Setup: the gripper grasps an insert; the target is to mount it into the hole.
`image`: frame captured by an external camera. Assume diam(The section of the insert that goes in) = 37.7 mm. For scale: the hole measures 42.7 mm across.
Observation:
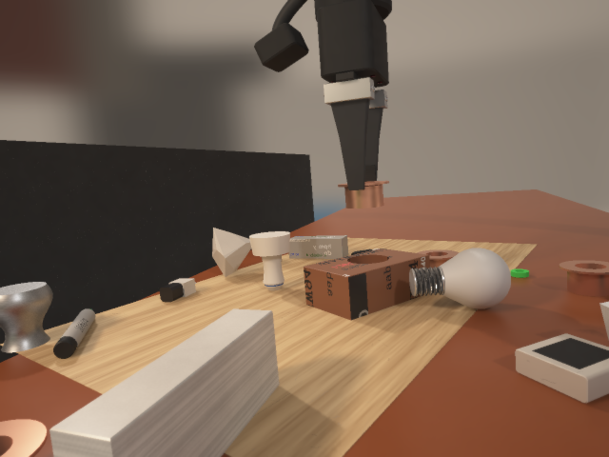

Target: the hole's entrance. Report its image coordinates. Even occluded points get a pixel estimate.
[368, 259]
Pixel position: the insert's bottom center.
[364, 206]
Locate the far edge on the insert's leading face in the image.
[364, 204]
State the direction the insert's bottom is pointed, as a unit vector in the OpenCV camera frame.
[0.08, 0.99, 0.13]
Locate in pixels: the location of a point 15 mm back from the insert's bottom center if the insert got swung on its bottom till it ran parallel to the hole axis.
[363, 191]
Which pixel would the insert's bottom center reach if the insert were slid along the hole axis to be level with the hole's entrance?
[367, 259]
